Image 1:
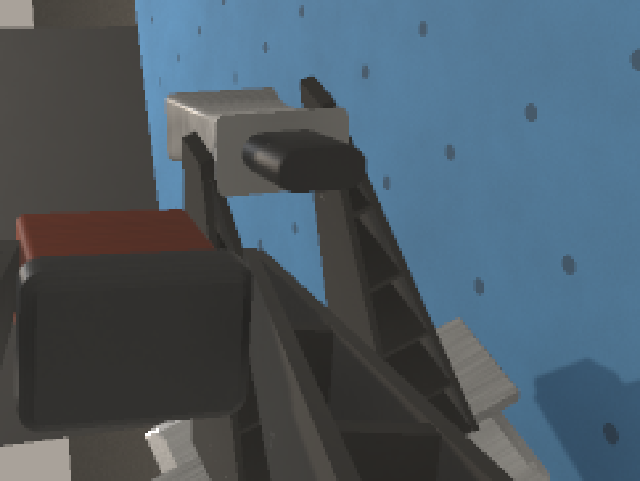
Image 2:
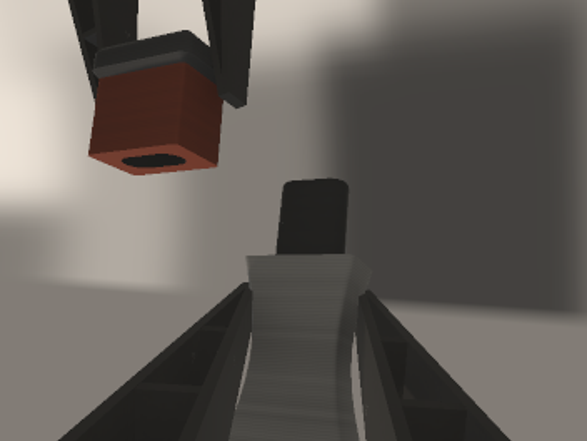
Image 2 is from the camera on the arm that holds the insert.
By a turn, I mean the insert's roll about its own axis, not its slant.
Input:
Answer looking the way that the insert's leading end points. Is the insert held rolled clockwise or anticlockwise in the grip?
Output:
Anticlockwise
